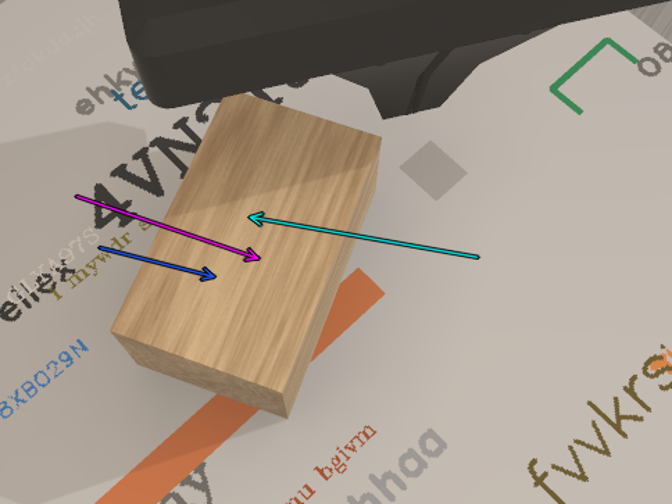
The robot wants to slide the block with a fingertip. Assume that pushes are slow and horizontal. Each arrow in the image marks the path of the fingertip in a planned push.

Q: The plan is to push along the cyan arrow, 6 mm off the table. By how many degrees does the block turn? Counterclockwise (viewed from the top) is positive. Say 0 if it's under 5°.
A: 48
